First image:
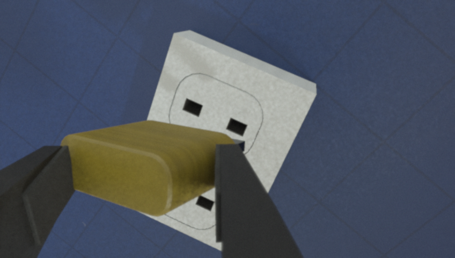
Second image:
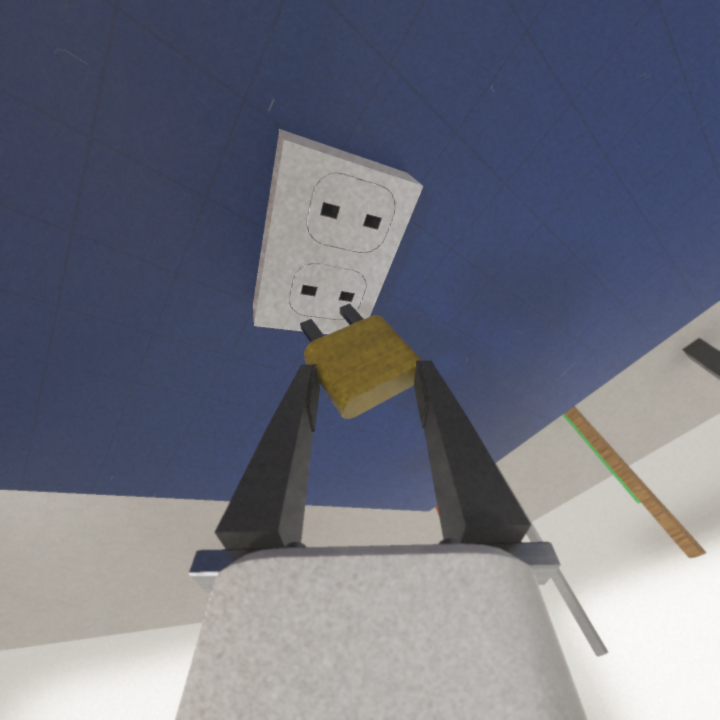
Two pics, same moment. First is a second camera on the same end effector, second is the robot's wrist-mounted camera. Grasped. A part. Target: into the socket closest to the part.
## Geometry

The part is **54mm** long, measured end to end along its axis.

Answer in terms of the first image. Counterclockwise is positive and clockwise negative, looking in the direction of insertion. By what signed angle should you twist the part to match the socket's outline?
-21°

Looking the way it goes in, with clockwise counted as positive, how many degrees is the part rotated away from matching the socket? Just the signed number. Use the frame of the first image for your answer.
-21

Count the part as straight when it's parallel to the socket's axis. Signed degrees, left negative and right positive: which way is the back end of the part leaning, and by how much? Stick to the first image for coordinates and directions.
-18°

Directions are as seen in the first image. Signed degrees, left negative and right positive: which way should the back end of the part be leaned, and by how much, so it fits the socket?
+18°

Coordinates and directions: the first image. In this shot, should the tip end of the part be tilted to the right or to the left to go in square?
It should be tilted to the left.

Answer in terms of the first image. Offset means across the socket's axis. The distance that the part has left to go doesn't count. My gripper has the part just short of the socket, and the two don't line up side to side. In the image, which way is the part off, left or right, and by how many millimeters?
Right, 5.4 mm

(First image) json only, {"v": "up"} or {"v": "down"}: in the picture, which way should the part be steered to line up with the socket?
{"v": "up"}

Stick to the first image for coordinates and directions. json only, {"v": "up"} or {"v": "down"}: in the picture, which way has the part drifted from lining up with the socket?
{"v": "down"}

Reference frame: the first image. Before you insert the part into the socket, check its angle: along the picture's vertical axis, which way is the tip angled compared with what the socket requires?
Down

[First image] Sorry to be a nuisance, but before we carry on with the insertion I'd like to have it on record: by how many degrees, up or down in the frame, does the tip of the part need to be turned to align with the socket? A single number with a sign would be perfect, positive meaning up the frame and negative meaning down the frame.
+7°

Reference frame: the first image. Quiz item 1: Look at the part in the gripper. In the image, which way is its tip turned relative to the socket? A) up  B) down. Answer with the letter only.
B
